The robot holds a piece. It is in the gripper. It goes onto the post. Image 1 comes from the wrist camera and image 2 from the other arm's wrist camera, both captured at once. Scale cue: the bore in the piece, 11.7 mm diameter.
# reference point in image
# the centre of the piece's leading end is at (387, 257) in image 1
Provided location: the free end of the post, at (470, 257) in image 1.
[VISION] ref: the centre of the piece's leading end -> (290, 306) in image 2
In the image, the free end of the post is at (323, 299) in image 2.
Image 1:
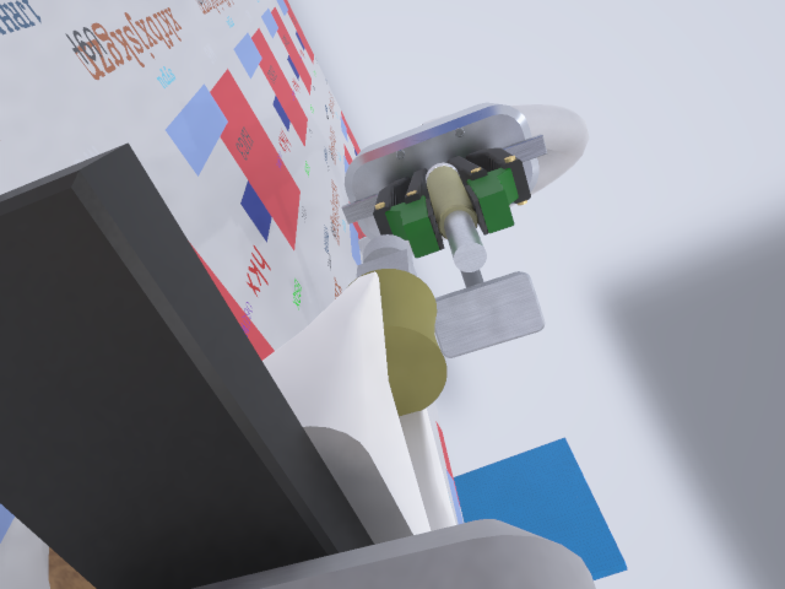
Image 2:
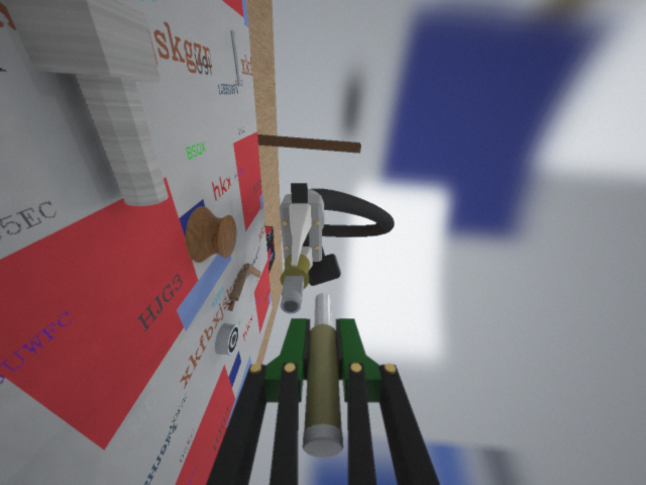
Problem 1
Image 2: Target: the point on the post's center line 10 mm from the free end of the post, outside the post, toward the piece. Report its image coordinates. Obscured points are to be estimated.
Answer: (323, 289)
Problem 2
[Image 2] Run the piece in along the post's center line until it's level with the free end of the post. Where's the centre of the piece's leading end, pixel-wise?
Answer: (289, 313)
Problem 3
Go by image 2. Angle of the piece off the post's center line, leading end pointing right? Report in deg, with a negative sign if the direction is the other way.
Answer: 1
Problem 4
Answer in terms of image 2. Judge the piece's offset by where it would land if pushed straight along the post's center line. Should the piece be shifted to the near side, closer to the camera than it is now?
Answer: Yes
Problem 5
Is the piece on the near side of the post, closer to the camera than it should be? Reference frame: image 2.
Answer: No
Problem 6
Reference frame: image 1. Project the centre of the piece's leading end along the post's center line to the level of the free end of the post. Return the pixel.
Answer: (387, 248)
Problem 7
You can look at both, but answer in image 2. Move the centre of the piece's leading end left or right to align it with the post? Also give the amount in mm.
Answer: 23 mm right
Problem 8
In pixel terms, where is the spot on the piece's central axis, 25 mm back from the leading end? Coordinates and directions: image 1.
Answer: (387, 296)
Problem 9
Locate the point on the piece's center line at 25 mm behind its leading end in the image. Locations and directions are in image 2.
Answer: (293, 285)
